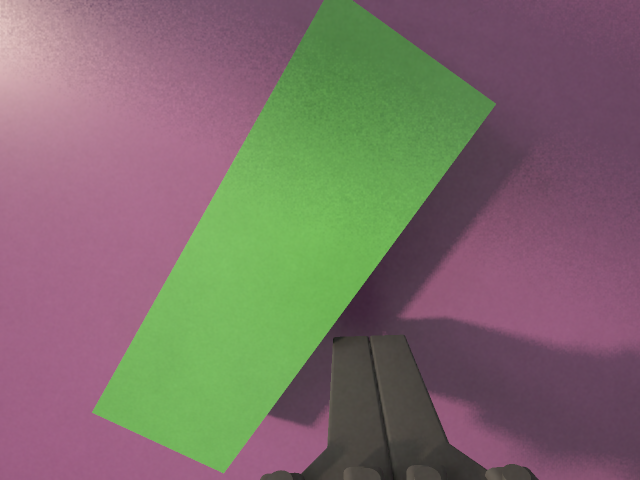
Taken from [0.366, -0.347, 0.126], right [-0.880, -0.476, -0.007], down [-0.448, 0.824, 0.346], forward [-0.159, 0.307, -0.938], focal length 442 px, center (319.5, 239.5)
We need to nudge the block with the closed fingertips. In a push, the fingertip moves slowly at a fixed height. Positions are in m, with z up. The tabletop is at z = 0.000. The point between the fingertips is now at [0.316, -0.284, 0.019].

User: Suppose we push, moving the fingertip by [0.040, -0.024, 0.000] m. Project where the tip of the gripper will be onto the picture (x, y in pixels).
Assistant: [281, 238]

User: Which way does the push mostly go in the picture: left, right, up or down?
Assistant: up

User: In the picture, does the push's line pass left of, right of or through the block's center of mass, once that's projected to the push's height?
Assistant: Right of it

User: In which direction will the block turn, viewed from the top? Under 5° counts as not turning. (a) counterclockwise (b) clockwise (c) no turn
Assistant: a

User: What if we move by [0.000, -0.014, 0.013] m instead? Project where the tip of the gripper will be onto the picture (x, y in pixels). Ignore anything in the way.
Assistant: [402, 364]
